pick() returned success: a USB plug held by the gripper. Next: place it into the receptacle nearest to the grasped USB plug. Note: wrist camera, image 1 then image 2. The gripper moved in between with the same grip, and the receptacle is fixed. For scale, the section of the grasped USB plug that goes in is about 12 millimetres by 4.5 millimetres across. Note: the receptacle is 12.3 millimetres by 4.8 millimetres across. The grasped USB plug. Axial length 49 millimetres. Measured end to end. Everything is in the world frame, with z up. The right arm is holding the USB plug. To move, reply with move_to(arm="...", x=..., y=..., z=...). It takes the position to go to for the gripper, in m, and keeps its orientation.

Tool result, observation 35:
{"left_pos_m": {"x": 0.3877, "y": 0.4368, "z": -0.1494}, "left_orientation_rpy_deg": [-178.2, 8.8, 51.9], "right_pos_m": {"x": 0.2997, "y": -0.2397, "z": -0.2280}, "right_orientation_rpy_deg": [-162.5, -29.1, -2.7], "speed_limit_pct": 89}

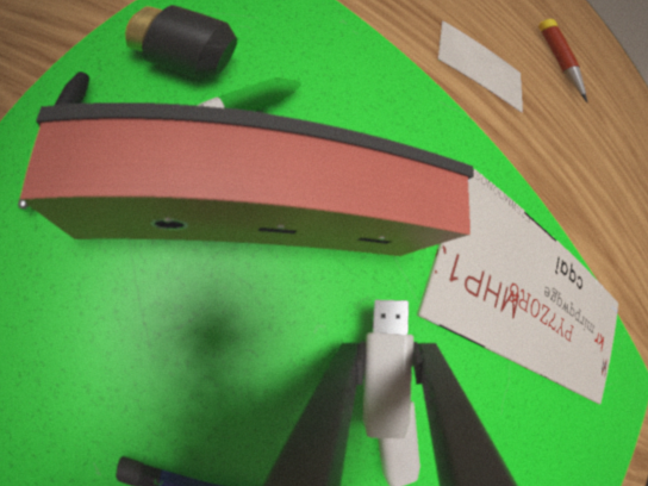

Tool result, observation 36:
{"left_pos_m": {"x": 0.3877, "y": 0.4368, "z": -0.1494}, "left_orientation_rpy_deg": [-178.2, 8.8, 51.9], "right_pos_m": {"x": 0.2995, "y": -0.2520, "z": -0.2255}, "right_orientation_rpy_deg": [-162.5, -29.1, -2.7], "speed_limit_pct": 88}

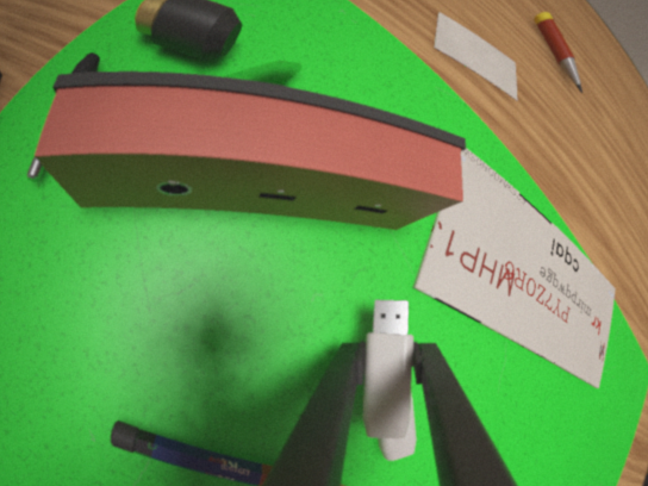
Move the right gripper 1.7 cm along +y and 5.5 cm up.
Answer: move_to(arm="right", x=0.2995, y=-0.2350, z=-0.1705)
